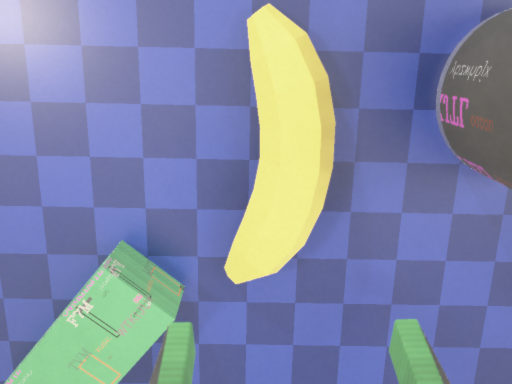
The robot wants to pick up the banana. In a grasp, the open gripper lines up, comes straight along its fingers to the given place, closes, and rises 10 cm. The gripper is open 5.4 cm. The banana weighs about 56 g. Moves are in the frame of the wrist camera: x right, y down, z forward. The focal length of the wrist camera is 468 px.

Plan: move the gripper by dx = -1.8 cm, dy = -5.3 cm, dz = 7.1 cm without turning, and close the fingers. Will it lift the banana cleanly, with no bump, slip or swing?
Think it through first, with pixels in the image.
Open fingertips: (173, 161) and (299, 160)
Their height above the table: 1.1 cm
Way in: a finger hits the banana at (313, 192).
Answer: No
